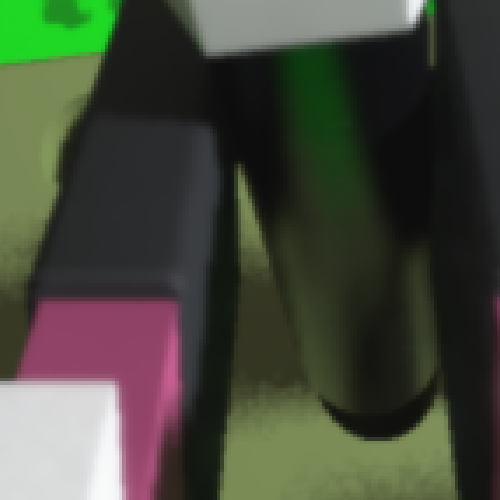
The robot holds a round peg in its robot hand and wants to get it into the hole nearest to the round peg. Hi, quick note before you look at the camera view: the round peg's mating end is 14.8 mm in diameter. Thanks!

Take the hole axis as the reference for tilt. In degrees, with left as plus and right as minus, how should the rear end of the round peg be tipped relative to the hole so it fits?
-4°

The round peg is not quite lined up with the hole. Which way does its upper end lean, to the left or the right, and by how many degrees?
To the left, 4°

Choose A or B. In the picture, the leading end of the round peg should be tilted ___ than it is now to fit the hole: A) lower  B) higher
B

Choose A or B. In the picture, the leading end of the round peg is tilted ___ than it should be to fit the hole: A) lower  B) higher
A

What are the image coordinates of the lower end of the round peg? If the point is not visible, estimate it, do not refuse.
(369, 338)

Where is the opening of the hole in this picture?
(376, 369)

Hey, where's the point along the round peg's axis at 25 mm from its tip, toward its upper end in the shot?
(354, 255)

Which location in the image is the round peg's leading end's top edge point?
(368, 277)

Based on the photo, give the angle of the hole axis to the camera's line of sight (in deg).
6

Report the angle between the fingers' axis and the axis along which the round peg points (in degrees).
53

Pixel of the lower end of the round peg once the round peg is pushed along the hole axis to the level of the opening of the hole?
(365, 369)
